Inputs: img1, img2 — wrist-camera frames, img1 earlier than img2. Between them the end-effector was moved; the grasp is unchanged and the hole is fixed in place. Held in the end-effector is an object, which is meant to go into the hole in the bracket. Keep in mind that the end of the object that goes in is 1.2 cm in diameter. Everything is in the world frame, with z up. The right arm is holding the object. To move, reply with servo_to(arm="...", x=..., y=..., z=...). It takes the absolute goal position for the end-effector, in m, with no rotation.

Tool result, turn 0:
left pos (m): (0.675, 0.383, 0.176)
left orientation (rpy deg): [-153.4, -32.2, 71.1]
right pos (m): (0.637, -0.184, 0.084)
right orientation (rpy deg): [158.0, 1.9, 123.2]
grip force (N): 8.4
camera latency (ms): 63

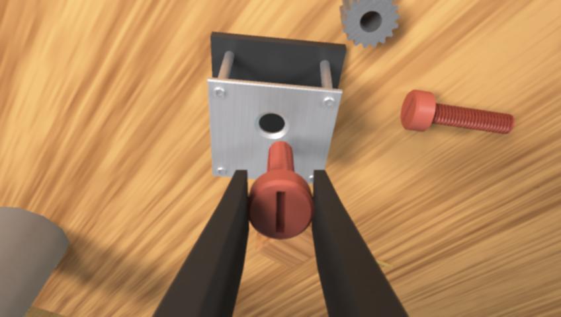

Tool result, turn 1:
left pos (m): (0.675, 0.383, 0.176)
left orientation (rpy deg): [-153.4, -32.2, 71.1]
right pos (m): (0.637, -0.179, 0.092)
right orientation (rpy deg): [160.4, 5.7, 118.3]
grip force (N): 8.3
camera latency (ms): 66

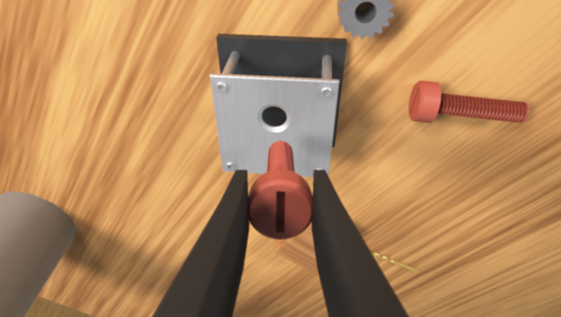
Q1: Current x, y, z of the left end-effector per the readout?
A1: (0.675, 0.383, 0.176)
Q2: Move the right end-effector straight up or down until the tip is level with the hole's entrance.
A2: servo_to(arm="right", x=0.637, y=-0.179, z=0.073)
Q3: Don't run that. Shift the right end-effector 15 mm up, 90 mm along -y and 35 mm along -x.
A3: servo_to(arm="right", x=0.602, y=-0.269, z=0.107)
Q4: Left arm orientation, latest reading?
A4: [-153.4, -32.2, 71.1]
